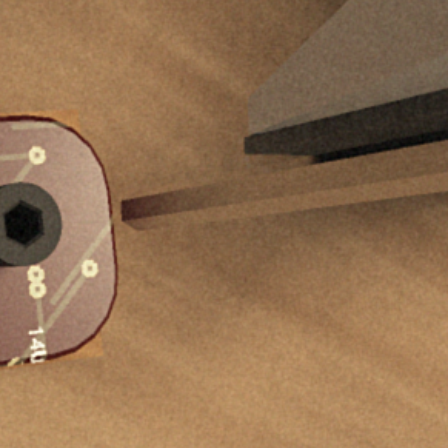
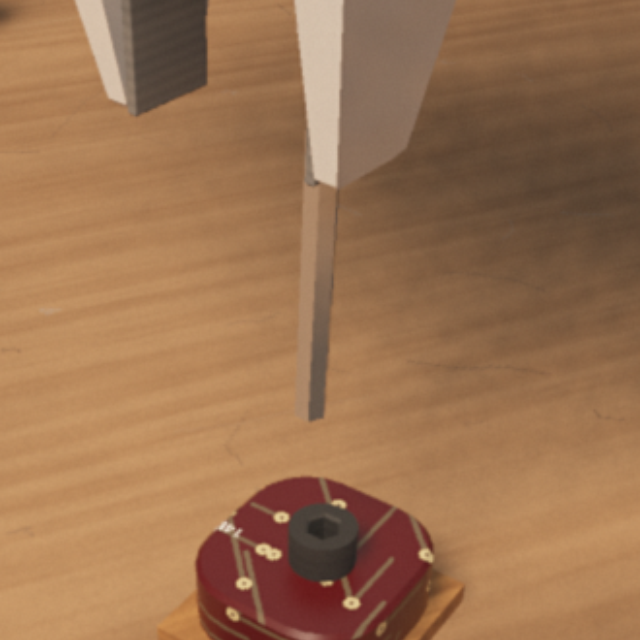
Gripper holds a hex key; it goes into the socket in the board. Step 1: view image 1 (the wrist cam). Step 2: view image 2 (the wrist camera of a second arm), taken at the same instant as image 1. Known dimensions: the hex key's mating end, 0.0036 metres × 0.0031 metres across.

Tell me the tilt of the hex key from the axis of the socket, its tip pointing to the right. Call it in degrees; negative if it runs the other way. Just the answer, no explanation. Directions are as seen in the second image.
-1
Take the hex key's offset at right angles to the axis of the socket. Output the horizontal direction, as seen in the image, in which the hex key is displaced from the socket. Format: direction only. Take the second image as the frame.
left
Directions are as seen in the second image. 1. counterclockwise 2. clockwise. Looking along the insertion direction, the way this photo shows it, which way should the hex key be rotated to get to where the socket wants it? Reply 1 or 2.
1
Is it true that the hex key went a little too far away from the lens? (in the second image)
No
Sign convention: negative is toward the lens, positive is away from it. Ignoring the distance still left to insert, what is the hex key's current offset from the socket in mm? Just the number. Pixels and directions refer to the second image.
-2.9
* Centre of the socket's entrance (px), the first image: (23, 224)
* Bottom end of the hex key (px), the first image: (136, 211)
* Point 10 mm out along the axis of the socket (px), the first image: (61, 219)
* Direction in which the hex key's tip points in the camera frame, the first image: [-0.42, 0.00, 0.91]
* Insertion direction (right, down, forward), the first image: [-0.44, -0.01, 0.90]
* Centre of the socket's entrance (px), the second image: (323, 526)
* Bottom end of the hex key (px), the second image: (310, 413)
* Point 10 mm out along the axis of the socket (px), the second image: (325, 462)
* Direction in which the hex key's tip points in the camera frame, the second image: [-0.02, 0.74, 0.68]
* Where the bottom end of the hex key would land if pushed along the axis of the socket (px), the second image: (307, 542)
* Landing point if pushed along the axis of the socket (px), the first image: (55, 221)
